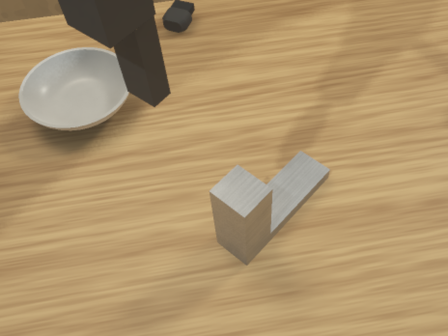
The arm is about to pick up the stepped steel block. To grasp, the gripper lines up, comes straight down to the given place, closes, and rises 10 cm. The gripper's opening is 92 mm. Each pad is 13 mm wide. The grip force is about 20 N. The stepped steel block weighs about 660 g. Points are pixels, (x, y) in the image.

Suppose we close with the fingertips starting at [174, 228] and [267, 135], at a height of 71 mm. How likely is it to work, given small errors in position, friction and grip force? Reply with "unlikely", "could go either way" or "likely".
could go either way
